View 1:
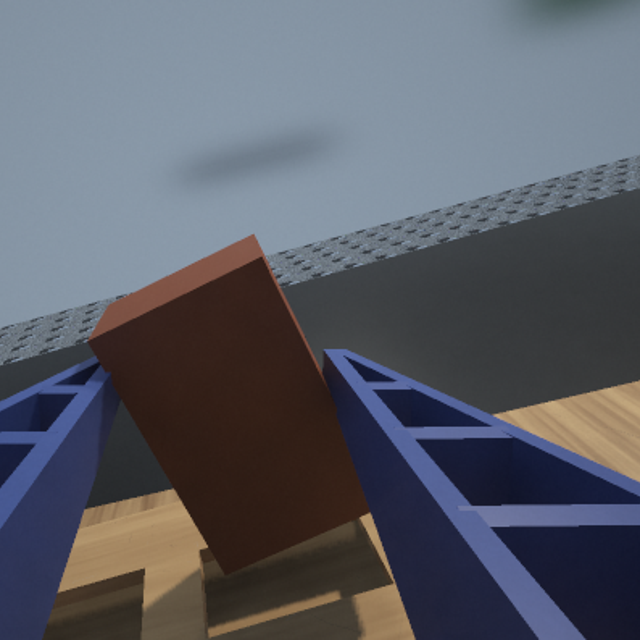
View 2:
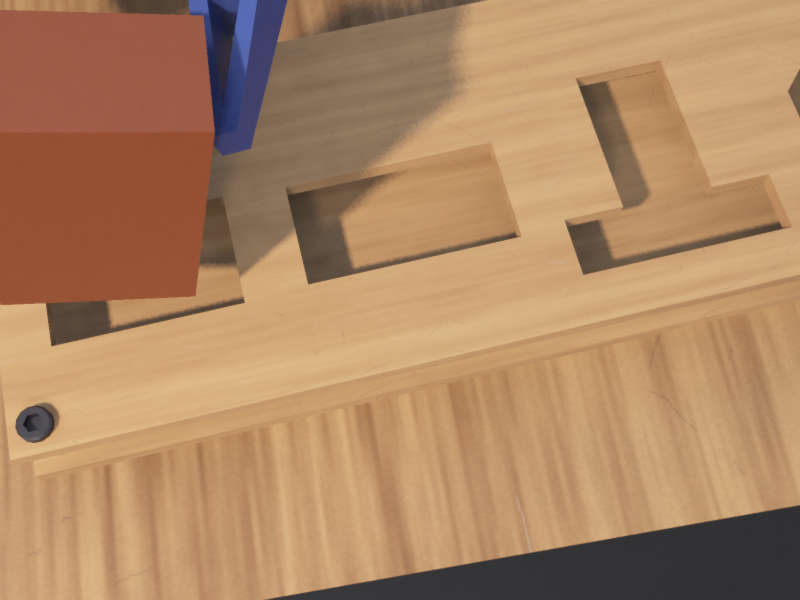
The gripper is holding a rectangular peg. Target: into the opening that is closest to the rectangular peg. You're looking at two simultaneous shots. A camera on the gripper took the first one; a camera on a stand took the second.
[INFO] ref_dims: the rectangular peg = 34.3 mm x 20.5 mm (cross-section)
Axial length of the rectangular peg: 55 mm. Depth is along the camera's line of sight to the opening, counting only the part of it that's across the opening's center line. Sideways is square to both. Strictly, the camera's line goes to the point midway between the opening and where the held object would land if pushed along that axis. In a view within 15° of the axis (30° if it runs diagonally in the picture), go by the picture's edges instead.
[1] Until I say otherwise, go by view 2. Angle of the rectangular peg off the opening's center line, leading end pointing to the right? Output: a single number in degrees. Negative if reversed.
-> -12
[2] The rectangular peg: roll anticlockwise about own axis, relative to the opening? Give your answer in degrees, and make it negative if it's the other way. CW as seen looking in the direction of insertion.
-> -5
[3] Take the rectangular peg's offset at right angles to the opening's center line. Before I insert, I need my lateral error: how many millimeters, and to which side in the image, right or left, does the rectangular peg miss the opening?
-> 4.9 mm, left
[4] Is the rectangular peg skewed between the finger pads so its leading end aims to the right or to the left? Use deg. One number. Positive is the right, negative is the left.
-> -26
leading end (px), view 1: (296, 506)
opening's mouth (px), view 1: (287, 565)
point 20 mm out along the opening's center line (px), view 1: (267, 484)
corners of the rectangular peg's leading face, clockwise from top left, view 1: (223, 506), (358, 445), (385, 506), (225, 575)
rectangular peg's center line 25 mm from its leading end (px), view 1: (245, 410)
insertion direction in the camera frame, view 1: [0.23, 0.95, 0.19]
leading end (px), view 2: (98, 251)
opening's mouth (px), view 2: (139, 269)
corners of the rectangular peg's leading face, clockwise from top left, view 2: (0, 205), (187, 201), (195, 296), (0, 305)
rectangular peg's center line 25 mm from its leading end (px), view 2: (93, 181)
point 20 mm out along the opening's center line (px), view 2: (114, 225)
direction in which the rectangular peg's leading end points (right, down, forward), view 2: [-0.23, 0.42, 0.88]
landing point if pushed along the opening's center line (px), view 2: (115, 277)
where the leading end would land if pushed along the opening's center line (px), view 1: (308, 556)
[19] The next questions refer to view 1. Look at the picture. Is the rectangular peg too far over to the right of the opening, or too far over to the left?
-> right
